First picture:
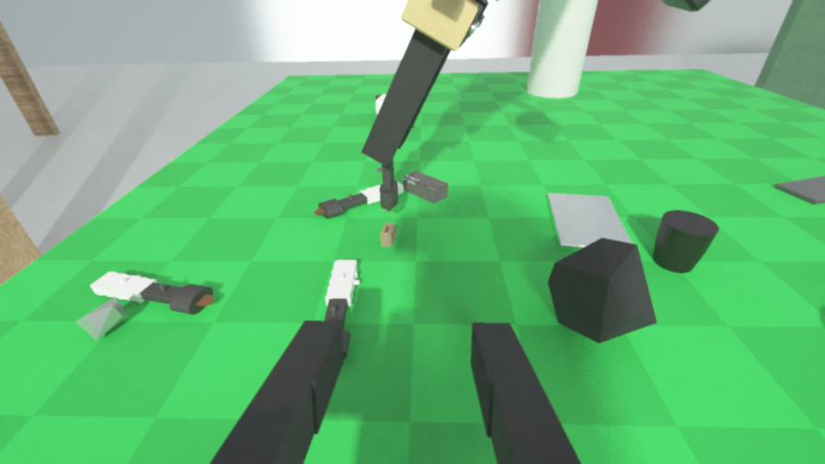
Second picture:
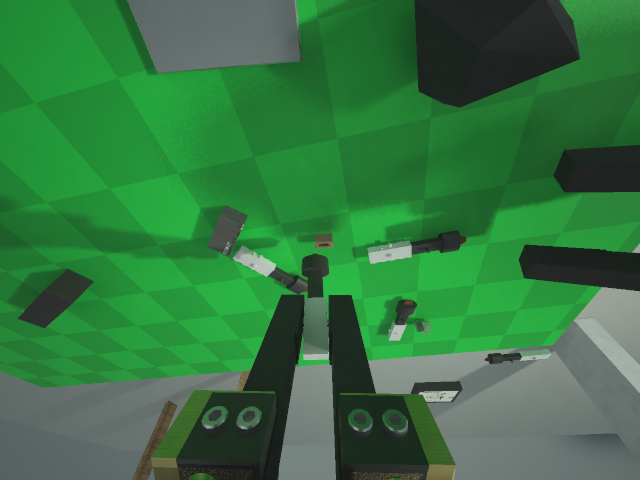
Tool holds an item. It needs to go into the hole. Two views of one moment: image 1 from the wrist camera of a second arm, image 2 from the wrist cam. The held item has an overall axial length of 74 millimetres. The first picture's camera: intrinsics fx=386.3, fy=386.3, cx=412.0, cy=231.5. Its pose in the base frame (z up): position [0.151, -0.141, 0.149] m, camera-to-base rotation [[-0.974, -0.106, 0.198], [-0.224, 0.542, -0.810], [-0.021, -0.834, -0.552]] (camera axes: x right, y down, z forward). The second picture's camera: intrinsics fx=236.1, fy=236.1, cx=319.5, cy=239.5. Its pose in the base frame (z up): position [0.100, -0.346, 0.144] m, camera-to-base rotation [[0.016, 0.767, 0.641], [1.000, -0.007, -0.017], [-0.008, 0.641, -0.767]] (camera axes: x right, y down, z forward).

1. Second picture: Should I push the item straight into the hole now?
Not yet. Twist the item 4° anticlockwise, as seen from its tail end. Move the item 6 mm to the right. Then push it straight in.
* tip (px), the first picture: (389, 210)
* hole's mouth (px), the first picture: (388, 228)
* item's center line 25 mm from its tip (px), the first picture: (388, 176)
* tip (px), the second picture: (315, 254)
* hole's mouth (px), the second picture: (323, 245)
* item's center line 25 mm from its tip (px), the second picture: (315, 280)
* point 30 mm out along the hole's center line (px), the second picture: (324, 275)
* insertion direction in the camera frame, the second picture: [0.01, -0.64, 0.77]
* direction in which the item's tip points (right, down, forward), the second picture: [-0.02, -0.62, 0.78]
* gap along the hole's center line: 10 mm
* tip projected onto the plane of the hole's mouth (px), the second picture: (315, 245)
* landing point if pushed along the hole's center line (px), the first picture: (390, 223)
